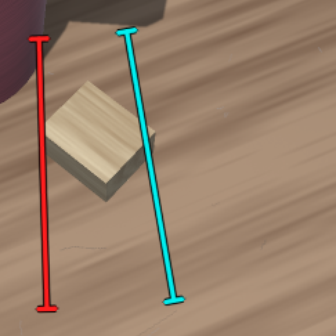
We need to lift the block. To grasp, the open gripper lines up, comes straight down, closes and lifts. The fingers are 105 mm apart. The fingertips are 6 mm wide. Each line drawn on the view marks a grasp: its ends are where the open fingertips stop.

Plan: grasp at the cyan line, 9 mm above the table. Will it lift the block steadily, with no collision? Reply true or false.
false
